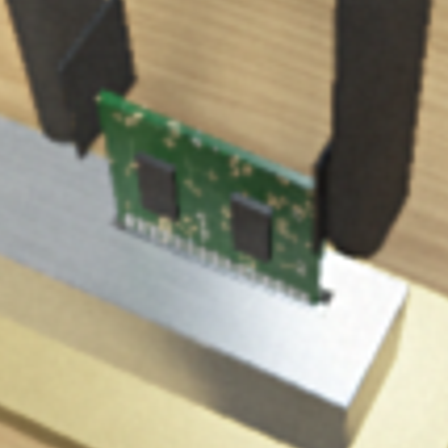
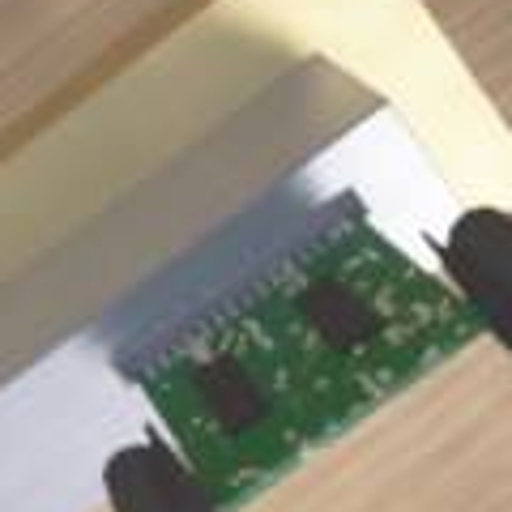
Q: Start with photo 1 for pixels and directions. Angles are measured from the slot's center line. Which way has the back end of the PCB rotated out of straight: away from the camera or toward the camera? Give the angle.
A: Toward the camera, 2°
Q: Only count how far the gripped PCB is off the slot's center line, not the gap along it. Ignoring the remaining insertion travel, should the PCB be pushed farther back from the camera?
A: Yes.
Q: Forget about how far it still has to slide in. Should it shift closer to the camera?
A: No
